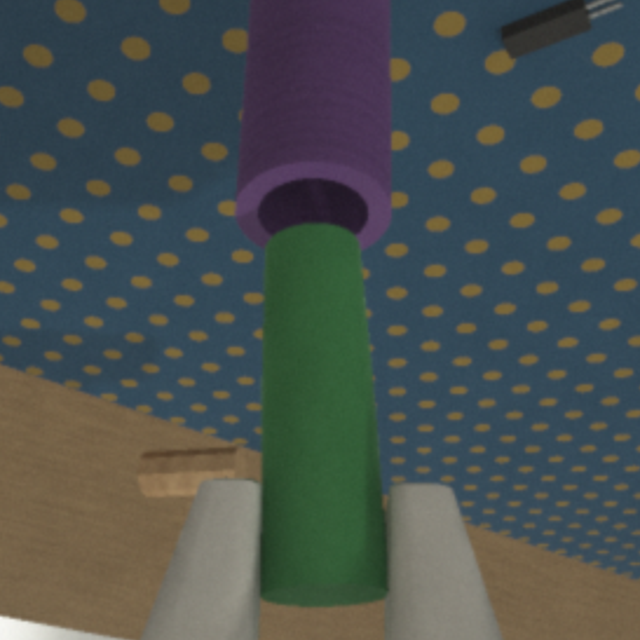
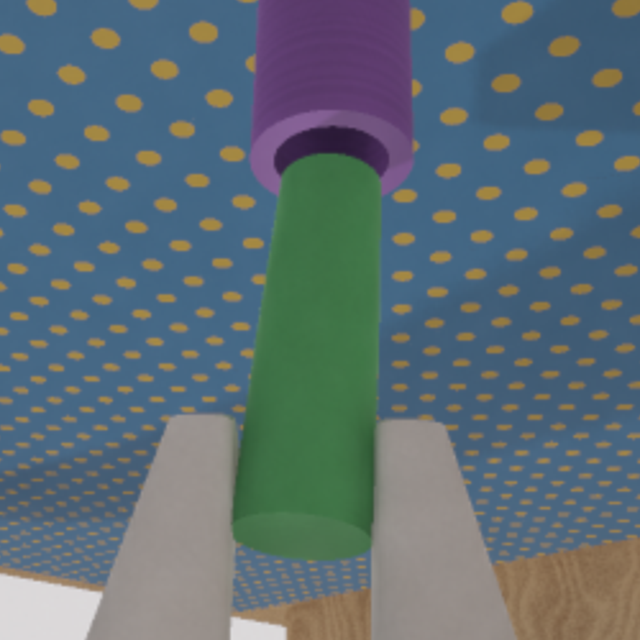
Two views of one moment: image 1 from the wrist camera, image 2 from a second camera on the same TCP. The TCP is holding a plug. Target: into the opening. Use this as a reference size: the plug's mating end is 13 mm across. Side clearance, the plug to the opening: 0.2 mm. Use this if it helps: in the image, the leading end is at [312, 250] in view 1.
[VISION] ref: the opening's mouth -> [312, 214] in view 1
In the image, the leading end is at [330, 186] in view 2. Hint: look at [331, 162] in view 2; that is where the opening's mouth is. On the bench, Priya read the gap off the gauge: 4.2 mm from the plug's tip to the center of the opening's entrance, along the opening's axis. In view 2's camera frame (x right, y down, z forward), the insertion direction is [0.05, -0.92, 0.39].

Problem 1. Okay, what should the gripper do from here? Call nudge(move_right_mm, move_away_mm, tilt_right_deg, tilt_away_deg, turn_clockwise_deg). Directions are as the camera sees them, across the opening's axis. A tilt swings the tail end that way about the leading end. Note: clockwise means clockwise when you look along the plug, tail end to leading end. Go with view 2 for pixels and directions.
nudge(0.0, 1.2, 3, 4, 0)

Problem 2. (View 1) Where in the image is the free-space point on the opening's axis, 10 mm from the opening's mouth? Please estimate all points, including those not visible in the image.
[310, 284]

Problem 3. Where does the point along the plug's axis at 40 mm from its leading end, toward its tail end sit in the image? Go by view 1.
[324, 577]

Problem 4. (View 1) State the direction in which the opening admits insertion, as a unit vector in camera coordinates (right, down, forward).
[0.05, -0.92, 0.39]

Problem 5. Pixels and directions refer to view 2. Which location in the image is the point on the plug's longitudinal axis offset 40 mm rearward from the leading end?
[301, 518]

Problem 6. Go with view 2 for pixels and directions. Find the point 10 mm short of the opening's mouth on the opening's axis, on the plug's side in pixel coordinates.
[330, 235]

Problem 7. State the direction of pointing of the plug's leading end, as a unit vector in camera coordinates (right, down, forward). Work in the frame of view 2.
[0.11, -0.89, 0.45]

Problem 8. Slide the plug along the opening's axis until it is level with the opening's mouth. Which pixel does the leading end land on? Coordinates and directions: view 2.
[331, 155]

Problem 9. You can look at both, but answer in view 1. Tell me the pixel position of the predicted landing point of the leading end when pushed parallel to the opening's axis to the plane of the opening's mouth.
[313, 221]
